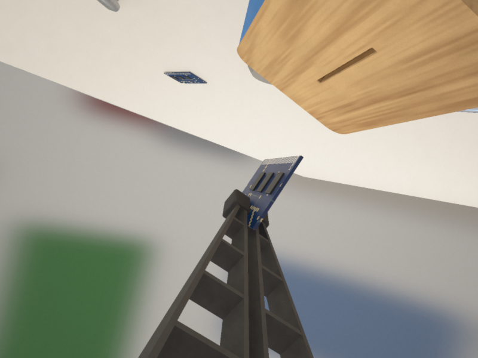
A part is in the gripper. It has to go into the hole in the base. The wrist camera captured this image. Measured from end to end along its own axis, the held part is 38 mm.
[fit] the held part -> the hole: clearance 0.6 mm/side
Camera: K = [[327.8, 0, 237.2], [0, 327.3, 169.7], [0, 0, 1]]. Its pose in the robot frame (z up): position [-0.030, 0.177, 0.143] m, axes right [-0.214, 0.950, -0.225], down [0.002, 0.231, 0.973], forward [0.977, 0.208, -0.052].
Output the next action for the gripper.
It's lined up and straight, so slide it straight in.
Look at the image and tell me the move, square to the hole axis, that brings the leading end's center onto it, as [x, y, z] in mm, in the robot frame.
[0.1, 0.3, 0.1]
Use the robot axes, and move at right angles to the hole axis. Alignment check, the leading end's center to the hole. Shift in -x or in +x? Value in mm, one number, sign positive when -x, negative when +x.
0
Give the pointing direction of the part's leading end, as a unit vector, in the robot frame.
[0.00, 0.37, -0.93]
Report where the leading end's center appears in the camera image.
(281, 158)
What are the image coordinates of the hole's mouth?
(341, 68)
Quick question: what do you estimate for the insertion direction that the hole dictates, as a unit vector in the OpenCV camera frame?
[0.56, -0.82, 0.12]
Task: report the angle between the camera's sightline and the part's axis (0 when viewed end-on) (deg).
76.9 deg
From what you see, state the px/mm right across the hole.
1.9
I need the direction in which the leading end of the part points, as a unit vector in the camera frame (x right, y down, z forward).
[0.56, -0.82, 0.12]
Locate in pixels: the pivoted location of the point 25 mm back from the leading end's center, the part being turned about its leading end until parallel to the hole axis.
(254, 198)
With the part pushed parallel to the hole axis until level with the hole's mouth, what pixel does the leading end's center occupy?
(341, 67)
